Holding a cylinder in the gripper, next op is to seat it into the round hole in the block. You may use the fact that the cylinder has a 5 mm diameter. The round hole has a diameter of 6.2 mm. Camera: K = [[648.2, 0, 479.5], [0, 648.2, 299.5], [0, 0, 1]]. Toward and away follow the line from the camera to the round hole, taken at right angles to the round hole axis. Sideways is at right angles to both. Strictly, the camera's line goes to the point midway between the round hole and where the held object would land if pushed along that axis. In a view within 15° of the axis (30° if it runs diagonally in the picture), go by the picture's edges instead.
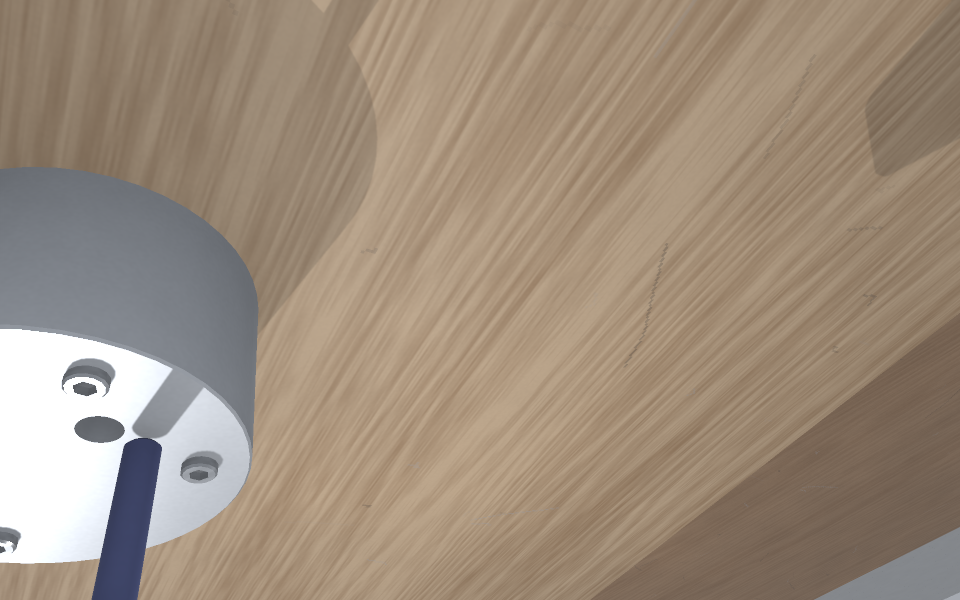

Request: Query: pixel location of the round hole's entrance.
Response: [99, 429]
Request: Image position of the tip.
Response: [143, 445]
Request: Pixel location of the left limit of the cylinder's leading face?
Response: [128, 444]
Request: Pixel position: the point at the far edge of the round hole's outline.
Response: [97, 442]
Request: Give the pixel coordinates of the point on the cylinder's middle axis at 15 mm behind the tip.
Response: [124, 546]
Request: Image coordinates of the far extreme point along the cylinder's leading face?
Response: [141, 452]
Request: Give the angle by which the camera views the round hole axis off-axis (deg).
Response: 54.4
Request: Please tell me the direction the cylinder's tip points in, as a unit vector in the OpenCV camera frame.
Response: [-0.19, -0.72, 0.67]
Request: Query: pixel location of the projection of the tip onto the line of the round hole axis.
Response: [97, 438]
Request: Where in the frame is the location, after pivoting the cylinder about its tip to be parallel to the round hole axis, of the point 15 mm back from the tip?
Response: [125, 544]
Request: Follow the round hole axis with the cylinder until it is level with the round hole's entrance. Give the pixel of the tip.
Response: [145, 436]
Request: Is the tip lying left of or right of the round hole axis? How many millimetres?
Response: 5.9 mm right
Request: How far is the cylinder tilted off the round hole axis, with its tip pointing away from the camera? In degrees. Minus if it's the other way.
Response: -2.7
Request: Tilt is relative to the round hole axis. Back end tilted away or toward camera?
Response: away
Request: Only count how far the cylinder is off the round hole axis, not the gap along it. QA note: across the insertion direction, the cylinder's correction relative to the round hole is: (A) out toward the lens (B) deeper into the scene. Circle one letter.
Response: A
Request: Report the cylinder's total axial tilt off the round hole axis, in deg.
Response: 2.7
